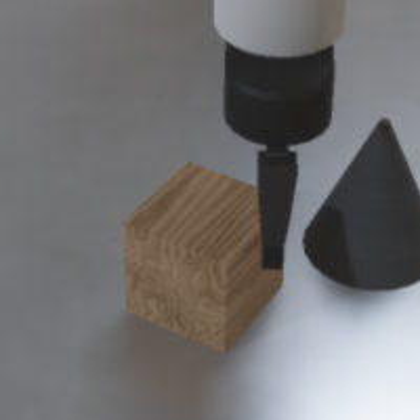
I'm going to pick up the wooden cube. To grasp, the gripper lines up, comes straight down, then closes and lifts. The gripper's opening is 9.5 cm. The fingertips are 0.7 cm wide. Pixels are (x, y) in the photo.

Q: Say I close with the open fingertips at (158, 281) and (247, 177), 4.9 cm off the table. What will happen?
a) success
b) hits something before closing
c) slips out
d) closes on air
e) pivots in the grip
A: a
